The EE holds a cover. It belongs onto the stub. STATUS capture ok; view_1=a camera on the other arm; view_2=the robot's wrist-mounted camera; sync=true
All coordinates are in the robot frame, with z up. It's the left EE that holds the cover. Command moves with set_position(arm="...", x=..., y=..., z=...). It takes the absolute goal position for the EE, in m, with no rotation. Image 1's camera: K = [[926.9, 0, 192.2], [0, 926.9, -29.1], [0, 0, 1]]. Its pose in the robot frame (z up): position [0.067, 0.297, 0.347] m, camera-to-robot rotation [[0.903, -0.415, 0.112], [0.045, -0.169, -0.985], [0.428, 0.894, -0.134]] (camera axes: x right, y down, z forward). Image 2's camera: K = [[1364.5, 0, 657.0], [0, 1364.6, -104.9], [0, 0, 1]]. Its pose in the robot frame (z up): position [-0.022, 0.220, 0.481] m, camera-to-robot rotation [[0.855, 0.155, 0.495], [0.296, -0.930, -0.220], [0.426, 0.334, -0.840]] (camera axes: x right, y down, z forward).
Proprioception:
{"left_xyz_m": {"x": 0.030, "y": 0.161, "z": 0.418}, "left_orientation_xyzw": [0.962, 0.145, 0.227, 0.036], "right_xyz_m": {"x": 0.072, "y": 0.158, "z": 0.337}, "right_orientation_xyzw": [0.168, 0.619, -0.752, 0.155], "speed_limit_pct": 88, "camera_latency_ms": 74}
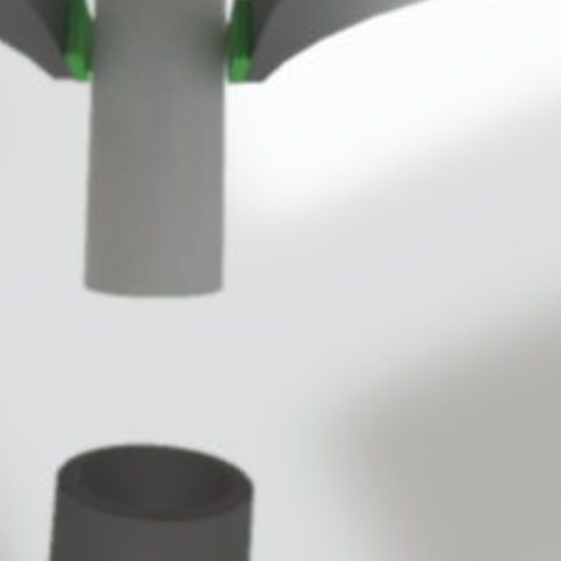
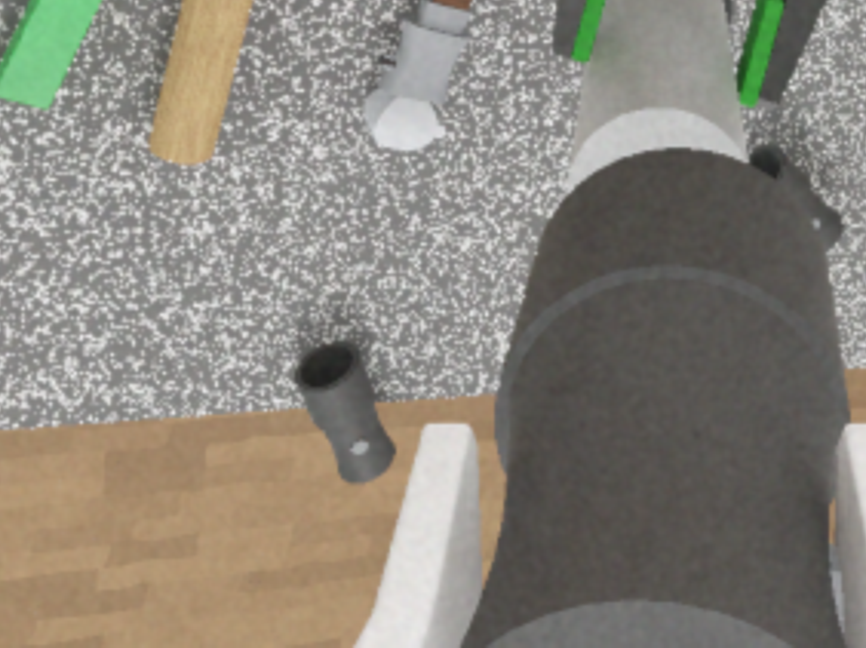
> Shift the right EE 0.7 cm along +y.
set_position(arm="right", x=0.072, y=0.165, z=0.337)
